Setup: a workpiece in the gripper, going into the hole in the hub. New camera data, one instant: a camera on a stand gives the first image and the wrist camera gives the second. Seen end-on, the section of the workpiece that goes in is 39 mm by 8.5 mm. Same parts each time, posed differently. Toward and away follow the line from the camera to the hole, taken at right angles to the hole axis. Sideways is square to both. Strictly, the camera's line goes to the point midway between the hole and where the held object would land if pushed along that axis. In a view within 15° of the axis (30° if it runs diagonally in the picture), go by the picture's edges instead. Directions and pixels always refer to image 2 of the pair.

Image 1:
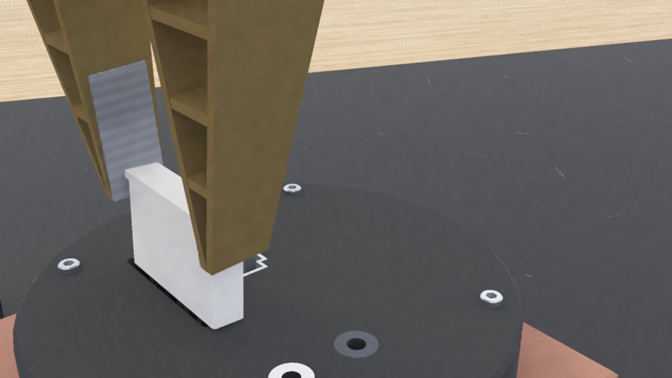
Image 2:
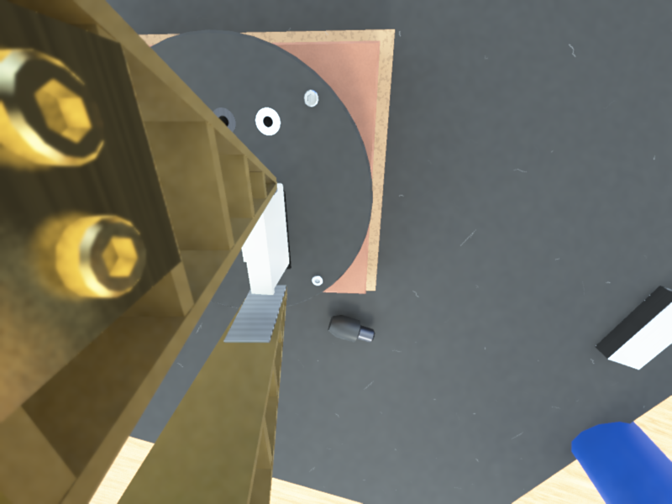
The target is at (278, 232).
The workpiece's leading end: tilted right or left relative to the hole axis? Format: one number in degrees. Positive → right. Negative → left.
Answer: 3
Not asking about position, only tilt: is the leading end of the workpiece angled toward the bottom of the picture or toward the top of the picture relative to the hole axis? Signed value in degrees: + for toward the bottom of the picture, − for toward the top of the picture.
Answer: 0
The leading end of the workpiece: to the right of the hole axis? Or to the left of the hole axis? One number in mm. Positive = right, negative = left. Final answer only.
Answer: -0.2
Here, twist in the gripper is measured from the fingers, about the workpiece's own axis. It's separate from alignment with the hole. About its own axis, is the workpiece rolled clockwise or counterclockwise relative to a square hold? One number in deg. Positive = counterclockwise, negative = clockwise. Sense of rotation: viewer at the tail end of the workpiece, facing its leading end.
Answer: 0
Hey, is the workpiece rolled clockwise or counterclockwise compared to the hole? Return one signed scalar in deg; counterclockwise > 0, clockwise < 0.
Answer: 0
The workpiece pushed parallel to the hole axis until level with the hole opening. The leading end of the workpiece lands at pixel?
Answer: (277, 225)

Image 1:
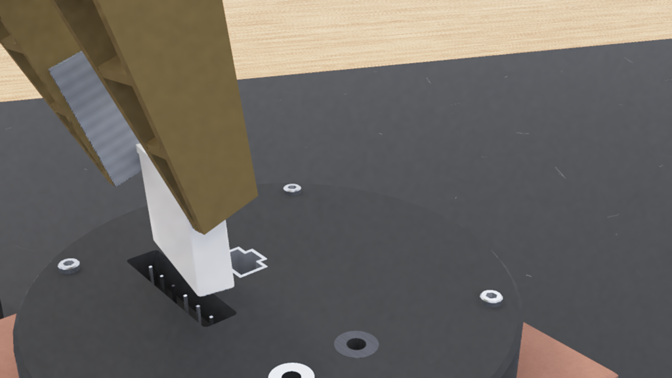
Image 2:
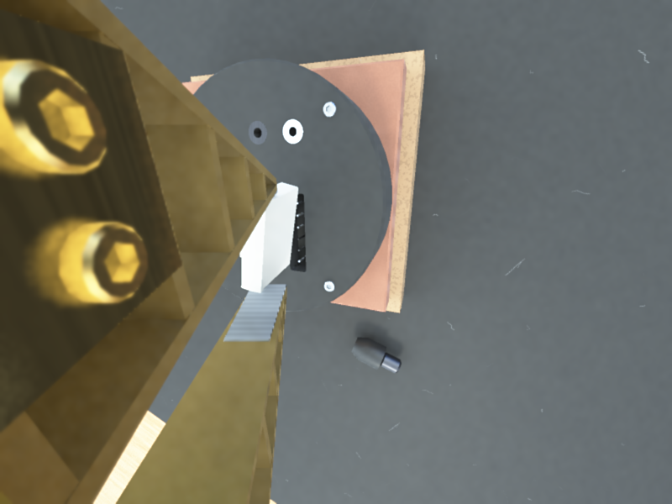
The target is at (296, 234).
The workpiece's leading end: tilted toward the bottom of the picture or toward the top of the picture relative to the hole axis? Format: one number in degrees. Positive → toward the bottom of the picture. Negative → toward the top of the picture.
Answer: -7
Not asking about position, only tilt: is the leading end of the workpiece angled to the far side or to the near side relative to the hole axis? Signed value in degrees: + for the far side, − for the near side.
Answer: -3
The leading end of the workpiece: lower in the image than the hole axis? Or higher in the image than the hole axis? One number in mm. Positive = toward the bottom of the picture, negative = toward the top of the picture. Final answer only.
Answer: -5.6
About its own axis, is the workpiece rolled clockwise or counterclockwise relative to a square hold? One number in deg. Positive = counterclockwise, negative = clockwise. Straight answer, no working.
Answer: -11
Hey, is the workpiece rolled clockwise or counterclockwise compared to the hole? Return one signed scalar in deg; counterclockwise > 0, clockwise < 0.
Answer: -13
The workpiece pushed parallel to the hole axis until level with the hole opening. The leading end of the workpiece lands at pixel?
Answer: (294, 222)

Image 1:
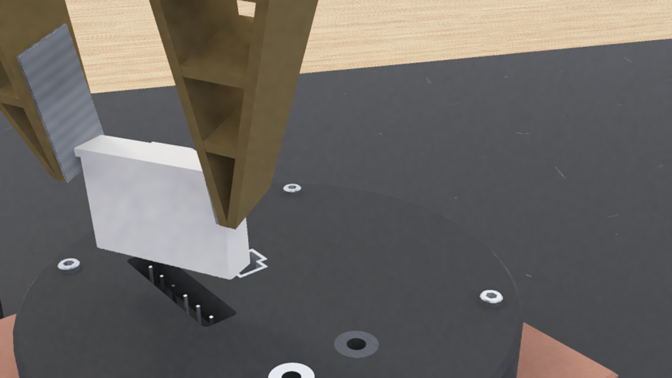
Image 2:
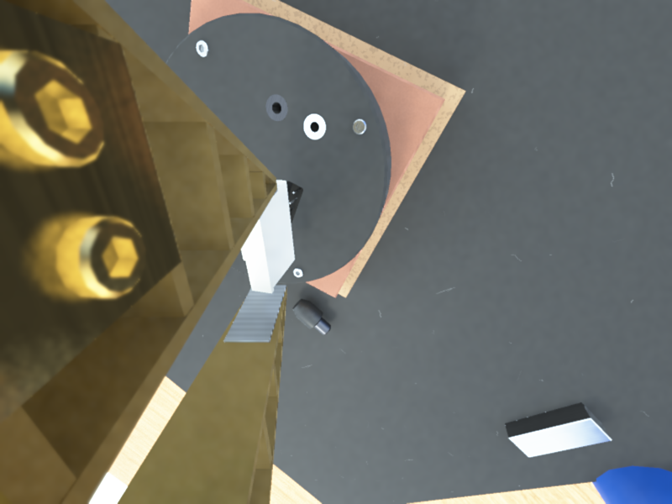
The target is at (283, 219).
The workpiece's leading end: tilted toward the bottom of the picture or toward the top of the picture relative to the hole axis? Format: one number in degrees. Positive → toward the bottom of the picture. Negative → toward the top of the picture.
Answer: -2
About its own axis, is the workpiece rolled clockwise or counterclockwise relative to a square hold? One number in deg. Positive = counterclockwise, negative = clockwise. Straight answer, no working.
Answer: 0
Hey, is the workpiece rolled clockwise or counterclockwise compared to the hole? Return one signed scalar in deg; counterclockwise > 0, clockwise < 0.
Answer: 24
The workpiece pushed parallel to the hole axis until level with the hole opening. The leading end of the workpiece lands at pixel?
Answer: (293, 213)

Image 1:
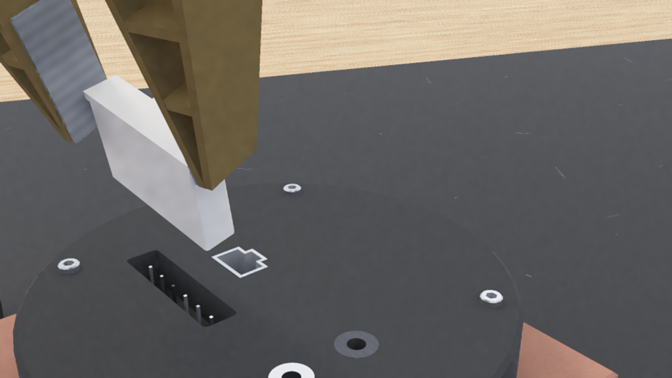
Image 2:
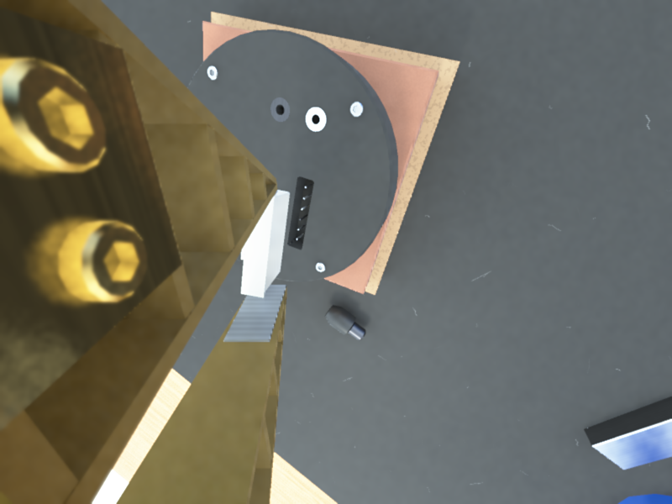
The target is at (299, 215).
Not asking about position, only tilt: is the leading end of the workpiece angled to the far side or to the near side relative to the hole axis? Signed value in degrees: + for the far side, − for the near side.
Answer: 17
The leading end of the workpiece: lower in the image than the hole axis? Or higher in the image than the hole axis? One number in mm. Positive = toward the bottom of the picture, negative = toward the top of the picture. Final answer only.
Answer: 0.9
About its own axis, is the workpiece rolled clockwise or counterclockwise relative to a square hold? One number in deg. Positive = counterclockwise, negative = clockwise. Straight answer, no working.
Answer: -10
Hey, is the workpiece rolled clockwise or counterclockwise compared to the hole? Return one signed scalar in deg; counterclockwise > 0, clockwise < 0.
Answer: 5
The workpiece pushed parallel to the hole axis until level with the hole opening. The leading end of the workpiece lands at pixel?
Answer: (296, 219)

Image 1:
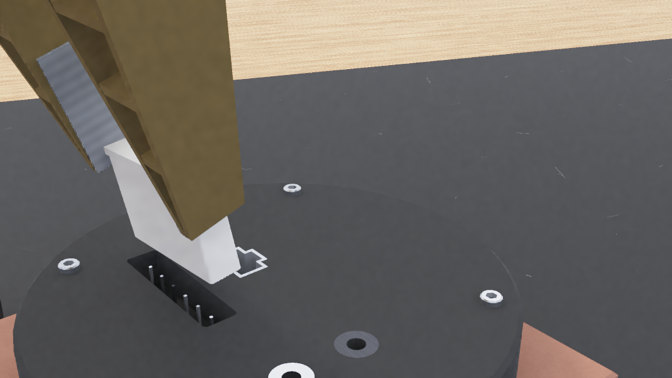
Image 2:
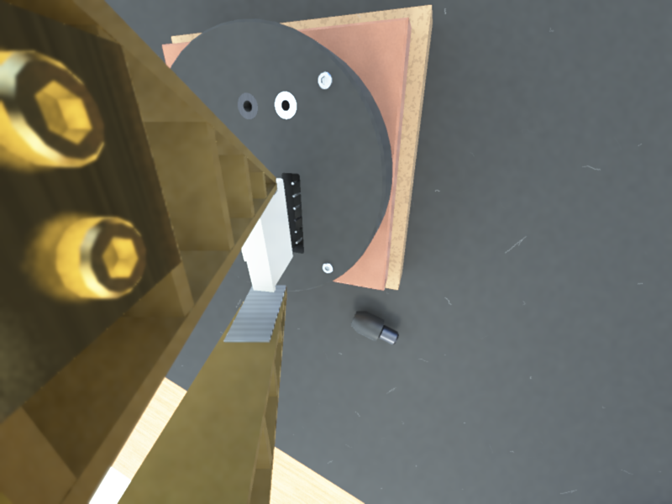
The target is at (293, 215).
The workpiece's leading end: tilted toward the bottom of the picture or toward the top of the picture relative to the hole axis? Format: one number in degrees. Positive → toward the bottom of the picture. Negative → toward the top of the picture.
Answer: -9
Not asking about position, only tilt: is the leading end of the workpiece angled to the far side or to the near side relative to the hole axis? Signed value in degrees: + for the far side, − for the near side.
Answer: 4
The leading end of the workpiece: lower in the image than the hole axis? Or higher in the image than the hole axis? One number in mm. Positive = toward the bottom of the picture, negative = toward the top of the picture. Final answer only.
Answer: -1.3
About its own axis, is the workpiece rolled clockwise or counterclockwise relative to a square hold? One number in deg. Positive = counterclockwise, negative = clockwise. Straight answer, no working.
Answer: 0
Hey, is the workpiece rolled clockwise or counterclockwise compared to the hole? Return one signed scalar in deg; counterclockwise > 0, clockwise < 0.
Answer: 0
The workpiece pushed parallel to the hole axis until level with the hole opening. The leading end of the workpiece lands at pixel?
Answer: (288, 215)
